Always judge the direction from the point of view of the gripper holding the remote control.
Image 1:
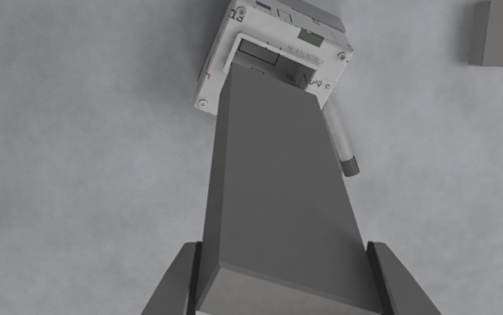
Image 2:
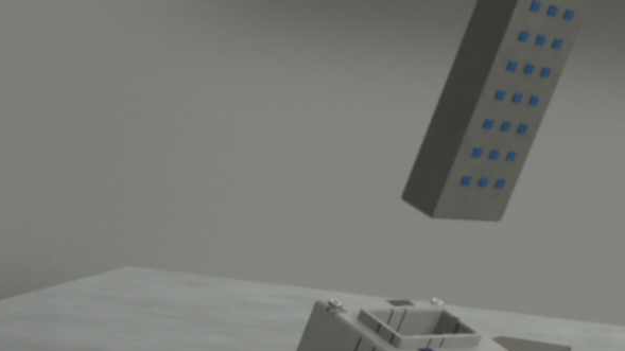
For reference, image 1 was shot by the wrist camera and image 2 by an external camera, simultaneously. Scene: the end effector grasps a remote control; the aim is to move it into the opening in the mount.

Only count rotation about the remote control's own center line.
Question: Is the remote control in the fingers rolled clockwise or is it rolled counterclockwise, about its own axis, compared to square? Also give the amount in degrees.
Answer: Clockwise, 23°
